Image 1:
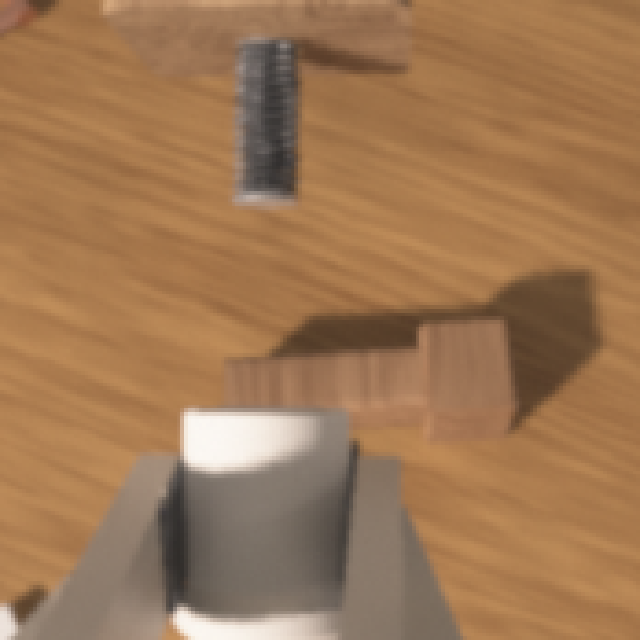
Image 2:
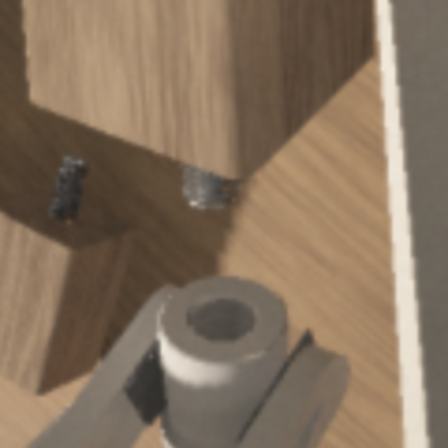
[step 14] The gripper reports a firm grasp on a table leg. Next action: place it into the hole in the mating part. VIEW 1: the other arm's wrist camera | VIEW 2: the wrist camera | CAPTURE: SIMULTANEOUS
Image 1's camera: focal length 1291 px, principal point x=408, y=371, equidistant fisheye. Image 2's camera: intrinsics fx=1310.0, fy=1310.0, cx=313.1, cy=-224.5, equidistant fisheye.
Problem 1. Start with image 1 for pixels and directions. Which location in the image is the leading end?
x=266, y=203
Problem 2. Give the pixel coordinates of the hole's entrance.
x=266, y=409
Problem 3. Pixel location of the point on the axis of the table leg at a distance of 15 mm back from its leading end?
x=268, y=75
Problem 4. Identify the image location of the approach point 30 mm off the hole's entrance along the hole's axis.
x=267, y=147
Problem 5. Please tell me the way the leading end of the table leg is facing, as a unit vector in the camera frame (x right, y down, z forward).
[0.00, 1.00, 0.01]
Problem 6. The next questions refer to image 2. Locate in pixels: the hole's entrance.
x=223, y=317
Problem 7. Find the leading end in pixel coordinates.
x=213, y=191
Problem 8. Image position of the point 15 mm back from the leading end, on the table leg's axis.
x=207, y=99
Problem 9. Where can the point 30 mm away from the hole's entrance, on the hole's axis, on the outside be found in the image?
x=210, y=152
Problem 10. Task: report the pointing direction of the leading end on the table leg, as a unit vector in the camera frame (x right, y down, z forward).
[0.01, 0.94, 0.34]
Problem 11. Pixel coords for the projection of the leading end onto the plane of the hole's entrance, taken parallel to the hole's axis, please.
x=223, y=317
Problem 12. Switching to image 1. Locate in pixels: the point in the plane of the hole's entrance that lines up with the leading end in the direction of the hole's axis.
x=266, y=409
